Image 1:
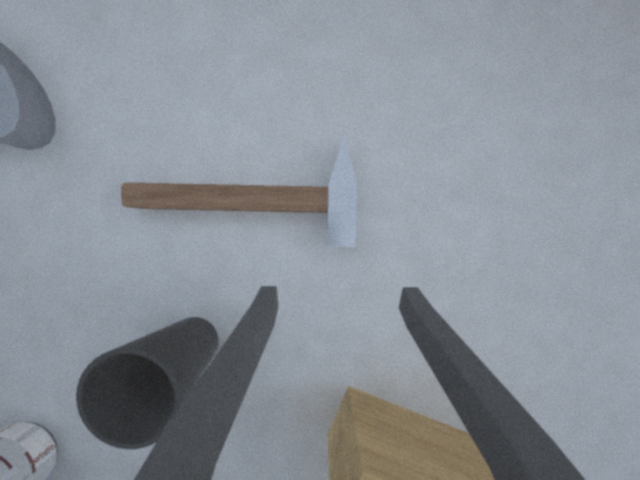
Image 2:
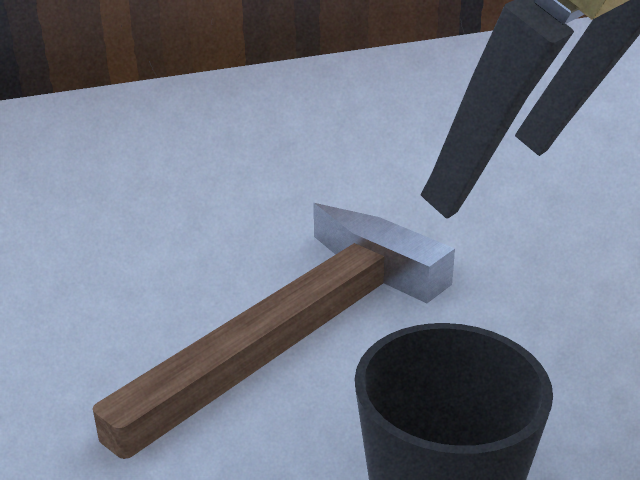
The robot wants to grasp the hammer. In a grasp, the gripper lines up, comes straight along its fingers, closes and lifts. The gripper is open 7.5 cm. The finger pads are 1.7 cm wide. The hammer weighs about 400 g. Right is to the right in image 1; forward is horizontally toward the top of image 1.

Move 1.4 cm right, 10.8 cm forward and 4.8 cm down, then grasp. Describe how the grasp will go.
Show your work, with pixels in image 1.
Open fingertips: [304, 145] and [399, 146]
Their height above the table: 4.2 cm
Way in: clear.
Between the pads: nothing. They close 1.5 cm short of it.
Answer: The fingers miss it, and close on air.

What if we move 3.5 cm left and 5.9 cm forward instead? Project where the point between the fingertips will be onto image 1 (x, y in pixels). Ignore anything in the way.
[281, 200]

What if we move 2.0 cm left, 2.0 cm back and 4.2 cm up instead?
[300, 369]

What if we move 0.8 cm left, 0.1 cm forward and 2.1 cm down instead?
[325, 287]

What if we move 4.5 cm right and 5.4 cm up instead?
[466, 338]

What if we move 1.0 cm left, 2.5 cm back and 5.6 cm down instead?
[322, 307]

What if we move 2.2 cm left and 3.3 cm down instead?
[305, 284]
